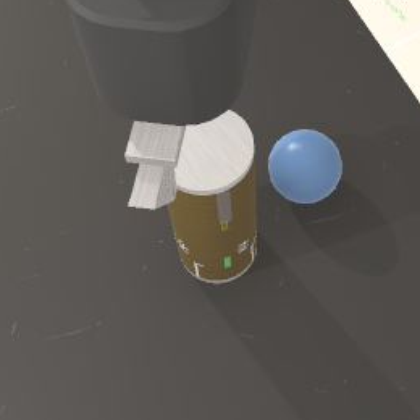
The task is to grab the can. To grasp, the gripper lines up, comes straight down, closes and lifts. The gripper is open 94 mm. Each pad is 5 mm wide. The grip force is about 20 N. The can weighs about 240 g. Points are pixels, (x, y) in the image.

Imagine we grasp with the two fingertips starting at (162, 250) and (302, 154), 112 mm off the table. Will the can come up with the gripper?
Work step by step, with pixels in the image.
Way in: clear.
The fingers overlap it by 22 mm from their tips.
They meet a corner or a slope.
That's too steep for friction to hold.
Answer: No.
